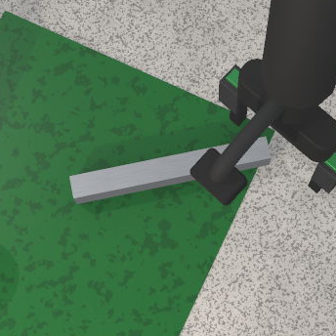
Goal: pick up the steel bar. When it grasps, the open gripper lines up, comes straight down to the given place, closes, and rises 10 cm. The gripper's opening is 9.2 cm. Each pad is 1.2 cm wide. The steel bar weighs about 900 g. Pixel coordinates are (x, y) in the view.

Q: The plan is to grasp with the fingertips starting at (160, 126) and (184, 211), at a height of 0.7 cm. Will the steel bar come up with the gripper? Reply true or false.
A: true
